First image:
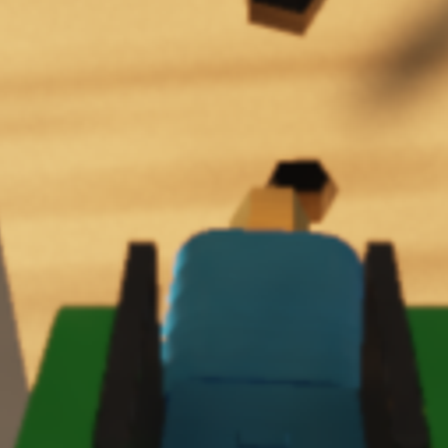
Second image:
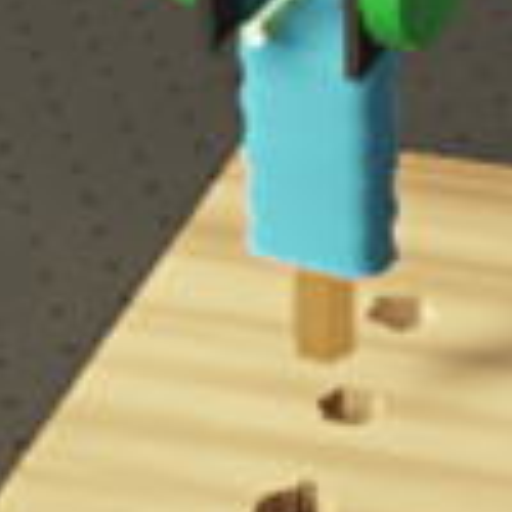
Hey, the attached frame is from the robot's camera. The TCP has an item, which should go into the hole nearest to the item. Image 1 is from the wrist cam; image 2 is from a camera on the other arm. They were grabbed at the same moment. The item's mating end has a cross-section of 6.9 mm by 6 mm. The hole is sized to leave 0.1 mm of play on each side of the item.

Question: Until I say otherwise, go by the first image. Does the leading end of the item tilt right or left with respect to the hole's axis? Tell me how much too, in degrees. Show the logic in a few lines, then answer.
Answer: Leading end at (270,218)
30 mm back along its center line: (265,387)
If it were straight, that would be at (256,383)
The difference has a component of 8.7 px right
At about 14.64 px/mm, that's 8.7 / 14.64 = 0.6 mm
Its rear end leans asin(0.6 / 30) = 1° that way, so its leading end points left
=> left, 1 degree
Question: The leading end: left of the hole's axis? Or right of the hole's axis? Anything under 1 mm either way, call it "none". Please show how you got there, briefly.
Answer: Leading end at (270,218), hole at (300,191)
Gap along the axis ≈ 6.7 mm
Pushed straight in, it lands at (272,191)
Its miss has a component of 27.7 px left
Scale that way ≈ 10.98 px/mm
Offset = 27.7 / 10.98 = 2.5 mm
=> left
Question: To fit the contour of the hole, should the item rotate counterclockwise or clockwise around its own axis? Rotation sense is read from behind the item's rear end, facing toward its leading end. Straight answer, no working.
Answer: counterclockwise
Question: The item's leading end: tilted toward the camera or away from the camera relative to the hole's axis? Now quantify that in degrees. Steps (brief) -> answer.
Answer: If it were straight, the item would be seen about 22° from end-on
It's seen about 22° from end-on
Its rear end leans 22 - 22 = 0°
=> 0 degrees
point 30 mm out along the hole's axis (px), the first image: (295,340)
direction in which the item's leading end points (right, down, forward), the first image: [-0.02, -0.49, 0.87]
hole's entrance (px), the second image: (349,406)
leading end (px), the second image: (324,345)
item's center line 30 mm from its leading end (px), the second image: (320,81)
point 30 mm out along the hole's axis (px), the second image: (342,145)
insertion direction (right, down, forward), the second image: [0.02, 0.85, 0.53]
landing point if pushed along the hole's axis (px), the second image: (326,400)
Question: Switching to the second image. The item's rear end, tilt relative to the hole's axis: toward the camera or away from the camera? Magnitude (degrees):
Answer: toward, 1 degree
